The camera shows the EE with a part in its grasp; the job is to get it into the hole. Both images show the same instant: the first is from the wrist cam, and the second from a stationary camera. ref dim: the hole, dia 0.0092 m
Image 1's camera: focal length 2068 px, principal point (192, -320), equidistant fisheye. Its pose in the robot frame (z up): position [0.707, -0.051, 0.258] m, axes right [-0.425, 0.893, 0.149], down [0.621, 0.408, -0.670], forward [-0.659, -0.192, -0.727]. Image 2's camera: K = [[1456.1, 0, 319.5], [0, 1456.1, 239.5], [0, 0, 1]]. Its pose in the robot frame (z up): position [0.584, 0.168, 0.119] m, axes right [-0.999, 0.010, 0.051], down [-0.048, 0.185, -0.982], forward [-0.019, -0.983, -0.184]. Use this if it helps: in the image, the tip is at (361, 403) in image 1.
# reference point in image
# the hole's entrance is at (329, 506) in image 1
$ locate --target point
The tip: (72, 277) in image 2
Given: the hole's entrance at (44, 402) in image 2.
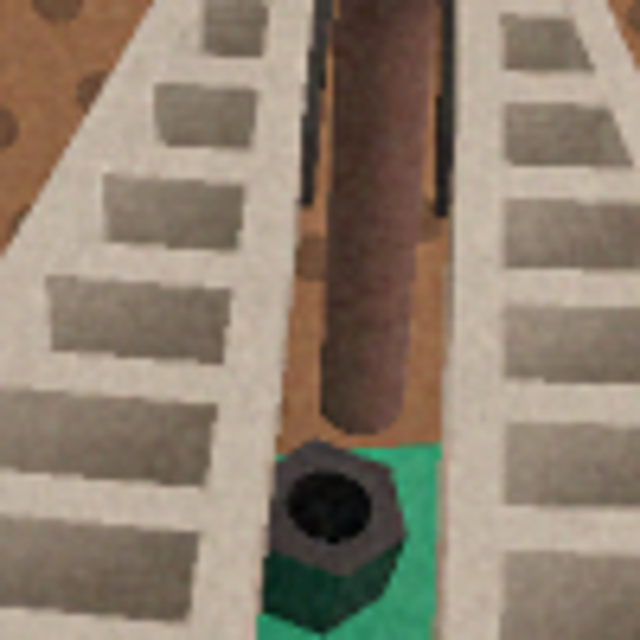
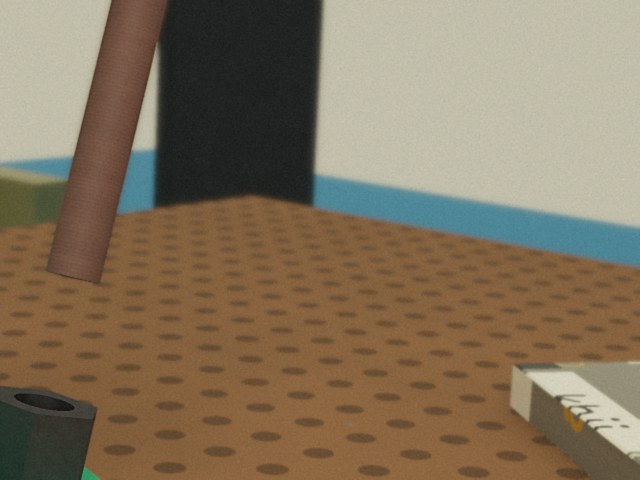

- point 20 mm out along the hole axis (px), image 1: (364, 399)
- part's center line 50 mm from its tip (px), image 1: (384, 25)
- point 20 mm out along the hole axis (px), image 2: (73, 272)
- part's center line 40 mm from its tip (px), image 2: (134, 20)
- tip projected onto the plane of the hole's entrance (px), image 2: (44, 401)
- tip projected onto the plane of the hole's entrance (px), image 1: (327, 505)
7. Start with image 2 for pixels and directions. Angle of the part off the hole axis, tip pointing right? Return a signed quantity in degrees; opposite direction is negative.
-1
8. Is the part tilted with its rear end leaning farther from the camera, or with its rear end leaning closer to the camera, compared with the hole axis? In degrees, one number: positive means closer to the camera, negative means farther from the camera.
-8
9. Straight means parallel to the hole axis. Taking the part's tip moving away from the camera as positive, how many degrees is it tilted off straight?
-8°
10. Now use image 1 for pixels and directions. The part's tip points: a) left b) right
b
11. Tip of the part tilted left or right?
Right
